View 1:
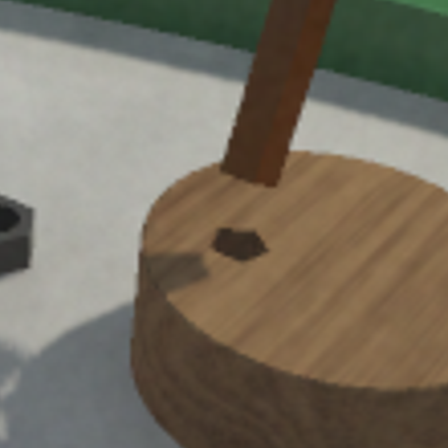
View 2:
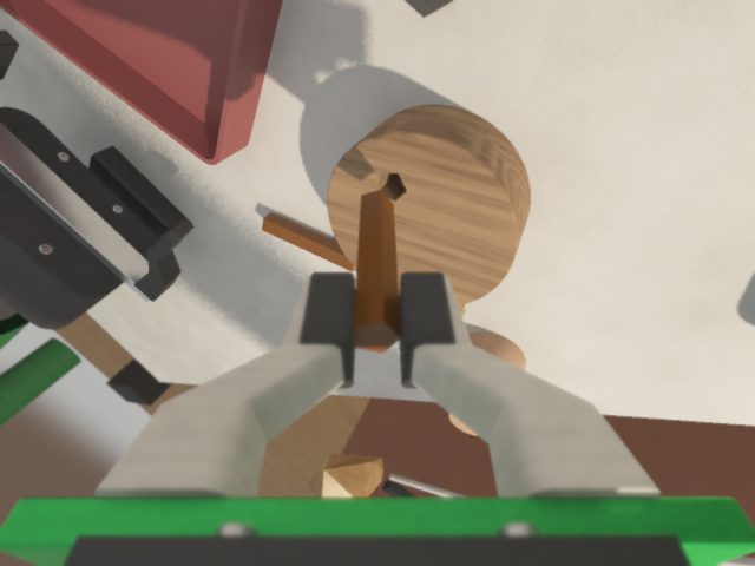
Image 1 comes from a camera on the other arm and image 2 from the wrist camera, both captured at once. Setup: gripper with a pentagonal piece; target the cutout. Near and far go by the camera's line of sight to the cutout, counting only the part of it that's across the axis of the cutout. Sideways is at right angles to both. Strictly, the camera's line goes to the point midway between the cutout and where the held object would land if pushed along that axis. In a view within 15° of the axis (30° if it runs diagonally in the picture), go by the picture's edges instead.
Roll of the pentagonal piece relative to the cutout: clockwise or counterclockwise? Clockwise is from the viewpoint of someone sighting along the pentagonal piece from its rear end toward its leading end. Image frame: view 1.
counterclockwise
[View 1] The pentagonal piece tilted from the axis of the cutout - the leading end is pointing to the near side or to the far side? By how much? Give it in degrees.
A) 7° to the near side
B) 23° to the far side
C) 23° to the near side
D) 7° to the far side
C
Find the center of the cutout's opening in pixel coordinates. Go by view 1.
(238, 244)
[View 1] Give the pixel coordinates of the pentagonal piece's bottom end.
(245, 177)
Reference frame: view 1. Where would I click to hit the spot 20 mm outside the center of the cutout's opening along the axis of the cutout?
(252, 145)
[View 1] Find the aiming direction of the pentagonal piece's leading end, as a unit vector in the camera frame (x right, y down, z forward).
[-0.25, 0.90, 0.36]
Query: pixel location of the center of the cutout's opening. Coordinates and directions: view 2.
(391, 186)
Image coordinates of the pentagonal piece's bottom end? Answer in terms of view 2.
(375, 204)
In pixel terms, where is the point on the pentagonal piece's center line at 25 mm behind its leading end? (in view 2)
(375, 255)
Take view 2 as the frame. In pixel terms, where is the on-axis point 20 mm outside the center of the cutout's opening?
(364, 216)
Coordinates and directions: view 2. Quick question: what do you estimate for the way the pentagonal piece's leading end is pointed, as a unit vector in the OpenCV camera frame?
[0.00, -0.68, 0.73]
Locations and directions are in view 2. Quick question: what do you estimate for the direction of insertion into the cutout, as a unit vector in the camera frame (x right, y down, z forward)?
[0.42, -0.62, 0.66]
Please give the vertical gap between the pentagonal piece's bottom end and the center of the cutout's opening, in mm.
13.2
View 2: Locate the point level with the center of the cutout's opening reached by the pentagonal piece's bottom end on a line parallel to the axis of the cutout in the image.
(392, 185)
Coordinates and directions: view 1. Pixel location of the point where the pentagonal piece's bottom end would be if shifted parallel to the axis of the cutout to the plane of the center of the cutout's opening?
(236, 241)
